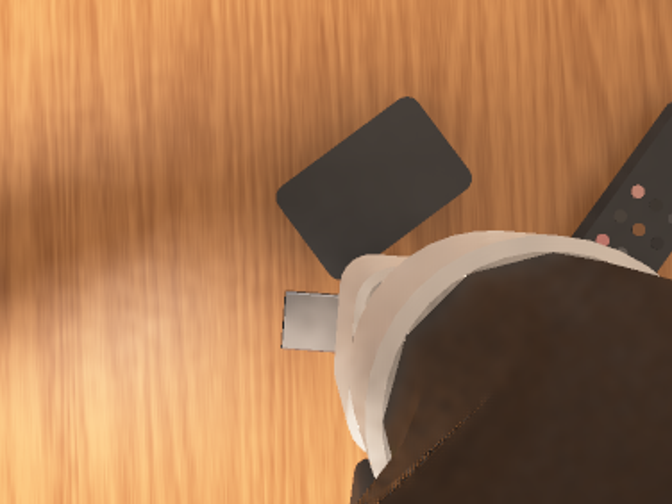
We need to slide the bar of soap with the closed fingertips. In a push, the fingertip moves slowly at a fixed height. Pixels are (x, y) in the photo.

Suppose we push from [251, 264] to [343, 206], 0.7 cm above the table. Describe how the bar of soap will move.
It slides along with almost no turn.
